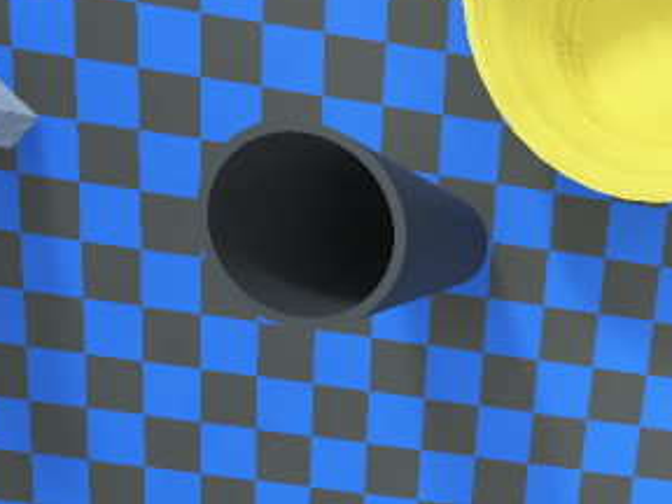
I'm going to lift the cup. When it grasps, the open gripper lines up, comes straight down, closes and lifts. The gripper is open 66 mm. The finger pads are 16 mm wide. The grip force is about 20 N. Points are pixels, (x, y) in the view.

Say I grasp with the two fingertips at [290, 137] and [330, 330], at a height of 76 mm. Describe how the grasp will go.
It's held firmly, and lifts cleanly.
